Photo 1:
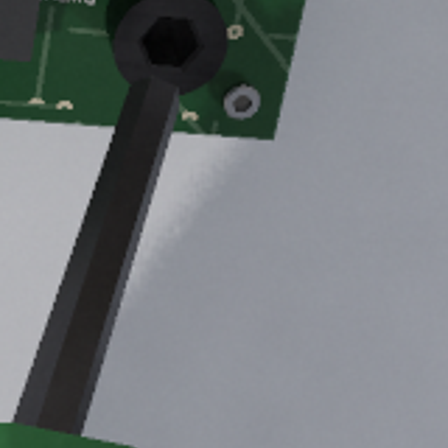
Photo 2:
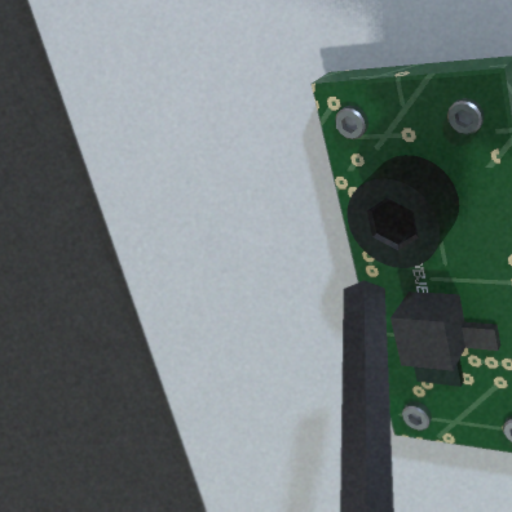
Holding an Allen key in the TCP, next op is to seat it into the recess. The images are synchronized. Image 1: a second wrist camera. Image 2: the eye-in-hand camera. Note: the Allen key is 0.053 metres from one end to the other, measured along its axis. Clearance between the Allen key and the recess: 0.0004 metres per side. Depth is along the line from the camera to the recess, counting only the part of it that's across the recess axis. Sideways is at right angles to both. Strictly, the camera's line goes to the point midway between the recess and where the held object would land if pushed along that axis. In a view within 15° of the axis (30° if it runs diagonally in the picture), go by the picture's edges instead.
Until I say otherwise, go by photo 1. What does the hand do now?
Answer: Tilt the Allen key's tail end 26° right and 11° to the near side, pivoting on its tip. Twist it 15° counterclockwise, as seen from its tail end. Move the Allen key 3.2 mm right and 1.2 mm to the far side. Then push it straight in.
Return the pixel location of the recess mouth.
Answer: (171, 45)
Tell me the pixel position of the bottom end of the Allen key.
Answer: (155, 92)
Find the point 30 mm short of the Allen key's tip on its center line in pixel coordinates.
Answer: (70, 355)
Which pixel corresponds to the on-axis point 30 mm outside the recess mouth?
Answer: (230, 196)
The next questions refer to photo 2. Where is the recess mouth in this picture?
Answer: (392, 224)
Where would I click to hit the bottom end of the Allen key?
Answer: (364, 294)
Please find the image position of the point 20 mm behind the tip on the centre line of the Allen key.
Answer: (366, 454)
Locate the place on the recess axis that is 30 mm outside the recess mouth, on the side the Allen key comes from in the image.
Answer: (267, 371)
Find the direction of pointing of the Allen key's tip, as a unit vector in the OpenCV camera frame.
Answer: [-0.02, -0.61, 0.79]
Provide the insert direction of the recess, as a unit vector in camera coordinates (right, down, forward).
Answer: [0.41, -0.38, 0.83]
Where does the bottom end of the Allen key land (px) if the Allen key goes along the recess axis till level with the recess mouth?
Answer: (400, 248)
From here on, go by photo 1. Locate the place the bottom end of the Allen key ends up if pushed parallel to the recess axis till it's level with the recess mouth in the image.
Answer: (139, 45)
